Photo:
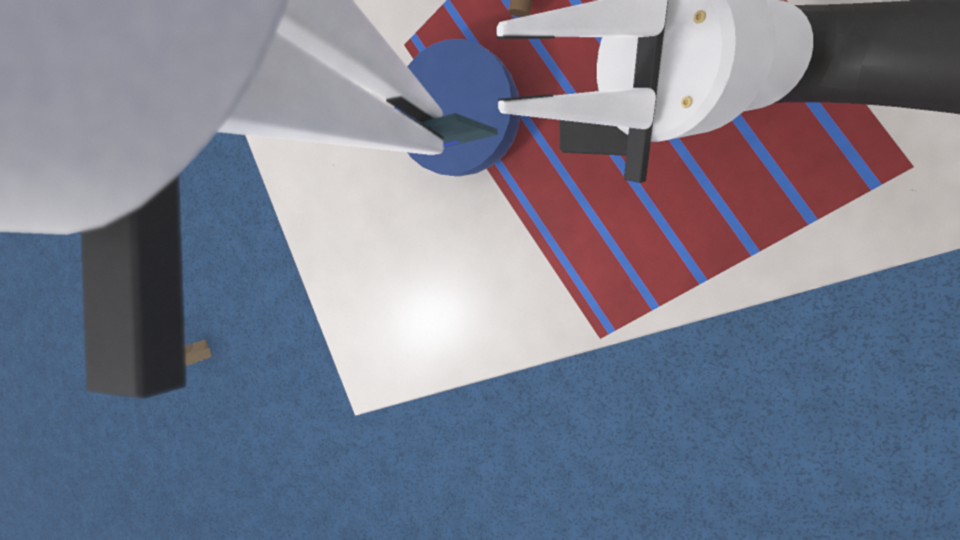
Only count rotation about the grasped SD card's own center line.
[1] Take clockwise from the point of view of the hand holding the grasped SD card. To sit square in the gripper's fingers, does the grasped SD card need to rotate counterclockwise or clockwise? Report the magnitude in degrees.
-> clockwise, 4 degrees
